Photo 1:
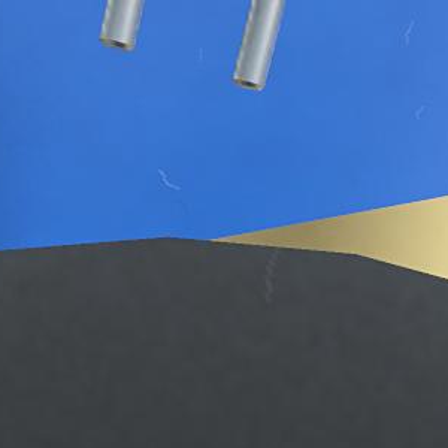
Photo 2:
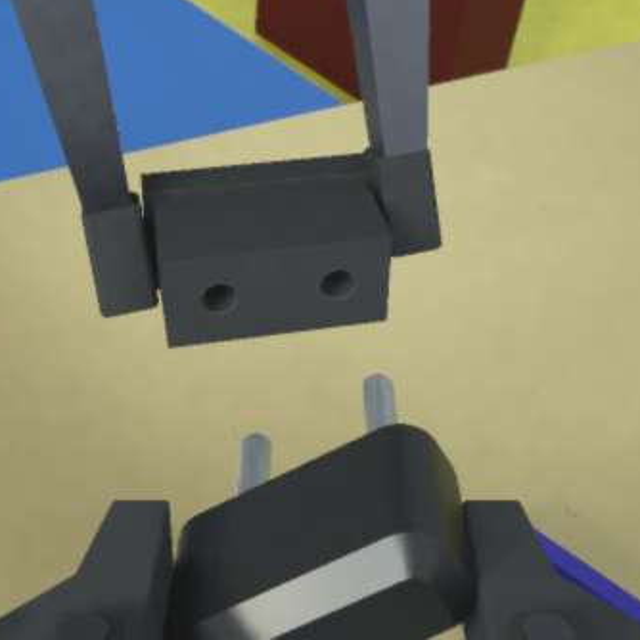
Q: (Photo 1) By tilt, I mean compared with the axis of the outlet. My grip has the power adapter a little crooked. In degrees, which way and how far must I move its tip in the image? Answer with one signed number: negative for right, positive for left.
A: -11°
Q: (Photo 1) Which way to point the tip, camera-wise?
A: Toward the camera.
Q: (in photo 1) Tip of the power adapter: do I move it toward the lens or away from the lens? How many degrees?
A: Toward the lens, 8°
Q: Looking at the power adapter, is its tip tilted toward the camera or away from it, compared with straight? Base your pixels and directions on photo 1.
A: away
